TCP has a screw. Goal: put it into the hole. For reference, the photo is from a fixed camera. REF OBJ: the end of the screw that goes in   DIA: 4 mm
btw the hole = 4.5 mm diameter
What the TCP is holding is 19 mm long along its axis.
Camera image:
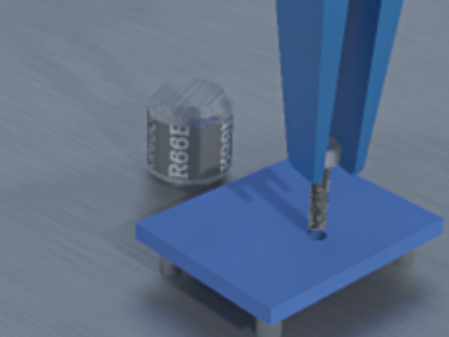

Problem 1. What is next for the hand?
It's lined up and straight, so guide it straight in.
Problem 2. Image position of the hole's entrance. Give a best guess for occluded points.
[316, 234]
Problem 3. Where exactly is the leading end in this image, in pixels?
[316, 226]
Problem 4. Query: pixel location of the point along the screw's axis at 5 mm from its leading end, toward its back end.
[318, 205]
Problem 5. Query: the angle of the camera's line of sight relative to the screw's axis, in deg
59
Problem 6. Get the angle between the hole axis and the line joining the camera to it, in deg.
59
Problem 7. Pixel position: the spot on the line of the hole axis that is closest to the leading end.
[316, 226]
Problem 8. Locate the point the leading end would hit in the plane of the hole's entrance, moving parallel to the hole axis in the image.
[316, 234]
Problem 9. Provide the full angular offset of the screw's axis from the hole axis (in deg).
0
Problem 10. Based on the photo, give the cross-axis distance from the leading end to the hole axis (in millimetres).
0.0
